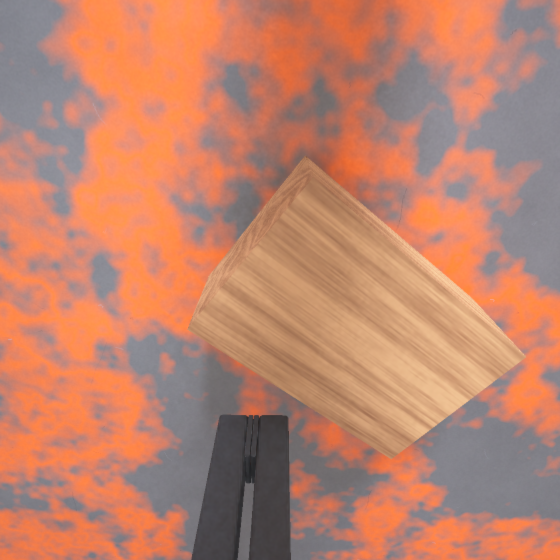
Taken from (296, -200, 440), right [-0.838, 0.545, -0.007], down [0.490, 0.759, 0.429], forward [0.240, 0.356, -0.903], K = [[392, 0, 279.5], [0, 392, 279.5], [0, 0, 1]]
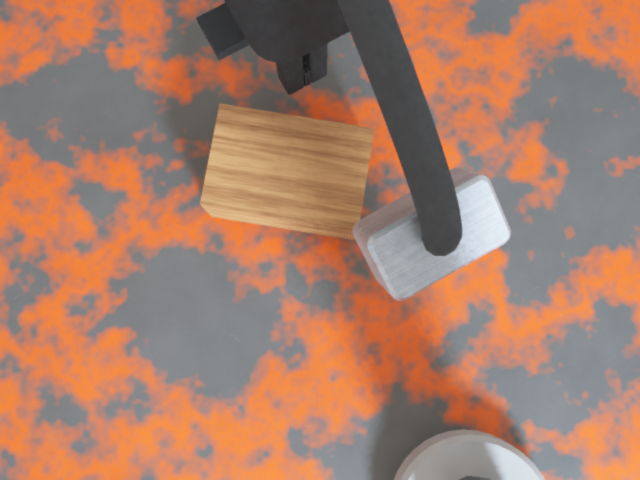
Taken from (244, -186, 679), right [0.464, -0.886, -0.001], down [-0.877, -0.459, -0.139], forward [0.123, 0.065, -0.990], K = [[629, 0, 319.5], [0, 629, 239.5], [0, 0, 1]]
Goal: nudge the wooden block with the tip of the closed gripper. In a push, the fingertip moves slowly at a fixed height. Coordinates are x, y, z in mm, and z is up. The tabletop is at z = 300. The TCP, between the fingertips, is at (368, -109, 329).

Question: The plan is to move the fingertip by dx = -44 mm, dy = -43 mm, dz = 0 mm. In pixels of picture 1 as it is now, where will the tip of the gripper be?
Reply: (292, 287)

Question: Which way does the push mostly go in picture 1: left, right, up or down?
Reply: up

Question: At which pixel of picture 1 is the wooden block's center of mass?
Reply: (349, 311)

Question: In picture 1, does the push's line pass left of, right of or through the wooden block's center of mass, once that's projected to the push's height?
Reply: Left of it

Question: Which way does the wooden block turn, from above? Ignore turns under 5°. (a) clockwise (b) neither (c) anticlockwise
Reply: a

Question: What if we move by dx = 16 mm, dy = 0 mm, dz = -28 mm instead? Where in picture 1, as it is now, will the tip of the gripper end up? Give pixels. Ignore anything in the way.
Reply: (230, 395)

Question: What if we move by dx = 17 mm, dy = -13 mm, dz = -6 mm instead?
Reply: (201, 413)

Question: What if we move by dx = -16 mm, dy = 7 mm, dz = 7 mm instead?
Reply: (299, 437)

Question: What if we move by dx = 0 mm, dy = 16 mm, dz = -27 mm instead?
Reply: (278, 405)
